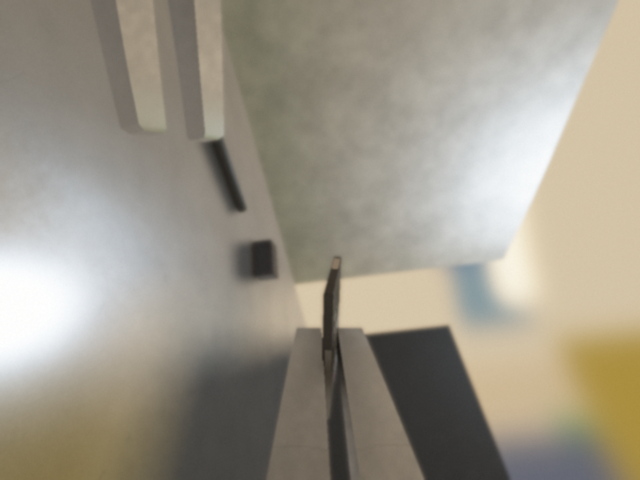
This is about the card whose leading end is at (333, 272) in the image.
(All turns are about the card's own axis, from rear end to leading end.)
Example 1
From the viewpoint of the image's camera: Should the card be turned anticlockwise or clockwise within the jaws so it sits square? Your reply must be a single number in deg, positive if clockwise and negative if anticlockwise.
-9

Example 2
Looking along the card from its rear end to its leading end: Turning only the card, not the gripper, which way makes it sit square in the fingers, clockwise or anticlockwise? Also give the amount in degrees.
clockwise, 9°

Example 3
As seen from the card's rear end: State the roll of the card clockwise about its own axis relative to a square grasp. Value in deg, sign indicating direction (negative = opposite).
-9
